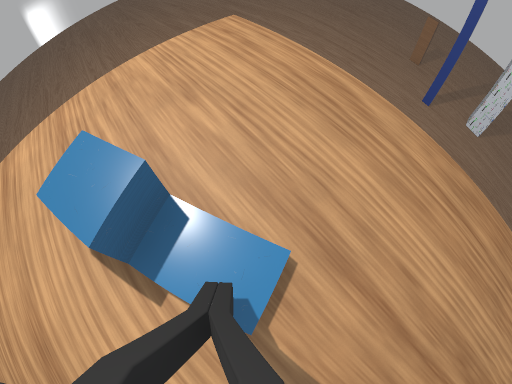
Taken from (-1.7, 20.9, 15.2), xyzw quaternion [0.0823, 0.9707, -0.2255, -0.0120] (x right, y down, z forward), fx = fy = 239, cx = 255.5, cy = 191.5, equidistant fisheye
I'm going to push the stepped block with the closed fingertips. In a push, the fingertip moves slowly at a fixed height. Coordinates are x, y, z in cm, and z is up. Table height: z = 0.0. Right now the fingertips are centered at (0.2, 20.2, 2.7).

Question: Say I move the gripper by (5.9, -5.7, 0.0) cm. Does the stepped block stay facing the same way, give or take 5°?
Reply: Yes
